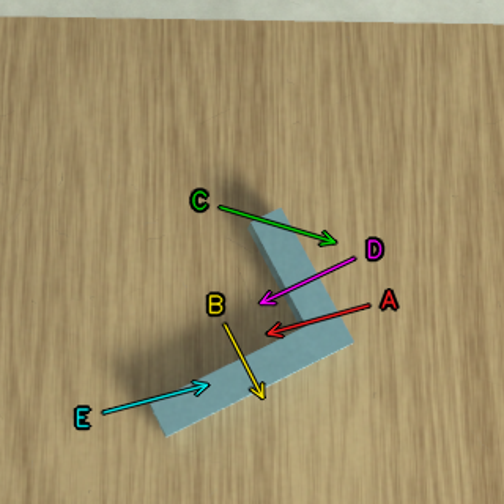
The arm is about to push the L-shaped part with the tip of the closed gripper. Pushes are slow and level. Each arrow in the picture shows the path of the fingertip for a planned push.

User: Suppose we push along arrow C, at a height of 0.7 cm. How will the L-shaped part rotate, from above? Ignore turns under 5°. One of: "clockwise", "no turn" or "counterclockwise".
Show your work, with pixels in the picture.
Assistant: The push goes from (219, 207) to (334, 242).
In the picture, it goes mostly right.
The center of mass is at (266, 335).
The push's line passes above the center of mass.
Pushing right, above the center of mass, turns it clockwise.
Answer: clockwise
